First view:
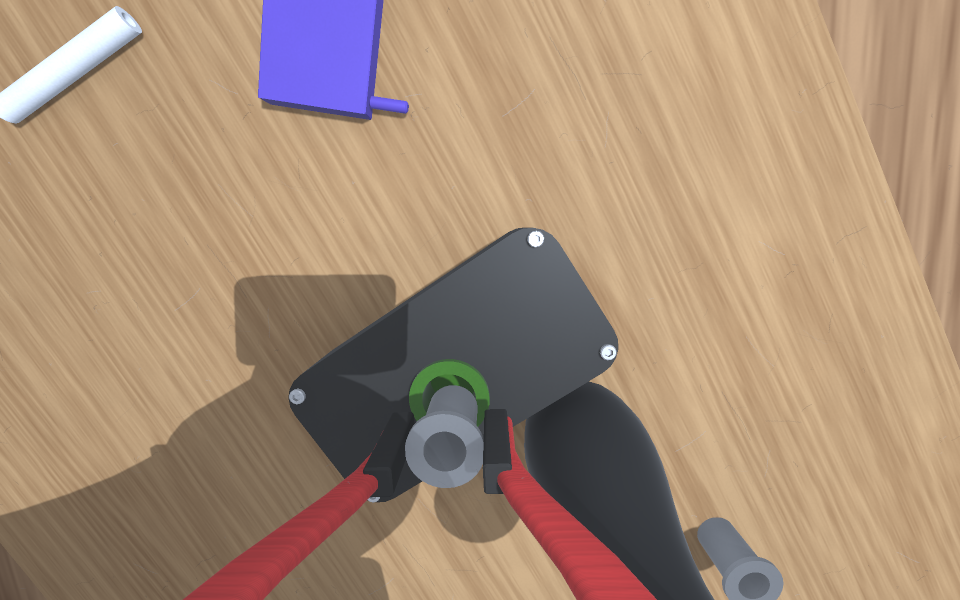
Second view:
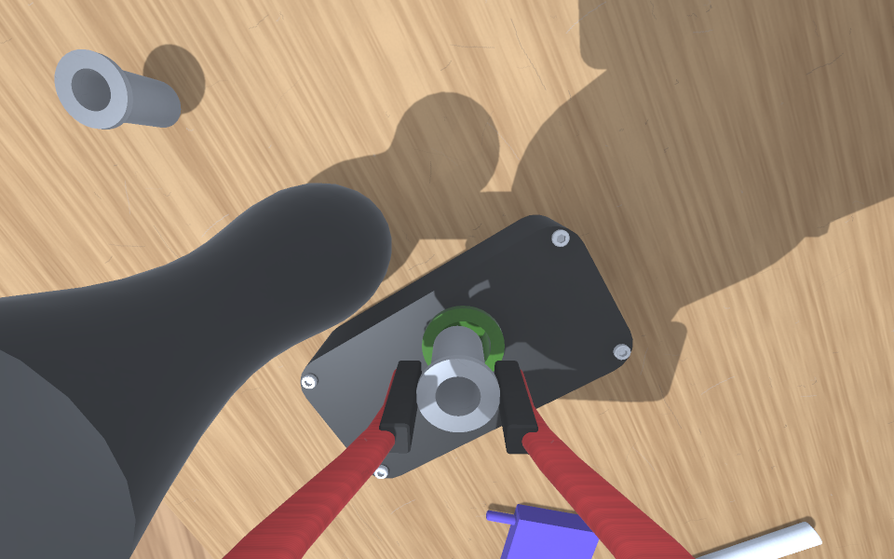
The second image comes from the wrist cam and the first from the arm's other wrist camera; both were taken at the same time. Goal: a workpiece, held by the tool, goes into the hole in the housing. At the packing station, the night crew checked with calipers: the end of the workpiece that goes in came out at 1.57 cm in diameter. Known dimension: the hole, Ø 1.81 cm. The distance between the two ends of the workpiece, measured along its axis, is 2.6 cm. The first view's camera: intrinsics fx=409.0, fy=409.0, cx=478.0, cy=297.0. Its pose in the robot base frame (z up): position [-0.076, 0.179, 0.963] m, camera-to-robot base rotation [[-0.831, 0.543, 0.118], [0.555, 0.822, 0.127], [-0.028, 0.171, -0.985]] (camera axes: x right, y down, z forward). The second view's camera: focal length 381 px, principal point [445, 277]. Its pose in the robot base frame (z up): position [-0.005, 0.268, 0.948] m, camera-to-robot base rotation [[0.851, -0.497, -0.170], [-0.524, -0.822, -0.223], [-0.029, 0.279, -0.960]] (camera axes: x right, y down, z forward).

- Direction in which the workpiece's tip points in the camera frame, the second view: [0.03, -0.28, 0.96]
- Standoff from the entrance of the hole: 3.6 mm
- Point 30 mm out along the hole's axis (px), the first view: [437, 447]
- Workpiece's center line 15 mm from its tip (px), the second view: [457, 373]
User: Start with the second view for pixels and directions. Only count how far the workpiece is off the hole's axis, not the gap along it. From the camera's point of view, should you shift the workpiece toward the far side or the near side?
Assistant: The far side
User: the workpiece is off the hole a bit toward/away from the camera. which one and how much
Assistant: toward, 1.3 mm
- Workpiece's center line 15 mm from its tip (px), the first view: [449, 430]
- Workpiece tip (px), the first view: [453, 408]
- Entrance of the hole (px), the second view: [463, 347]
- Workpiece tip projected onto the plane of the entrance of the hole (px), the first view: [454, 403]
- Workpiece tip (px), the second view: [457, 348]
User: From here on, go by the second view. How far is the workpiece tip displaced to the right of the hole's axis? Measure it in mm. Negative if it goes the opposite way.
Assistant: -1.7
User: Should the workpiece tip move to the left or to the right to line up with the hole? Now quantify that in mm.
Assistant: Right, 1.7 mm
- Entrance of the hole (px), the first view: [449, 400]
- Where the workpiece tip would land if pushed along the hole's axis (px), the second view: [457, 343]
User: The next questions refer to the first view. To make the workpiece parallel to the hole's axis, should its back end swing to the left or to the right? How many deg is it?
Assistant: 0°
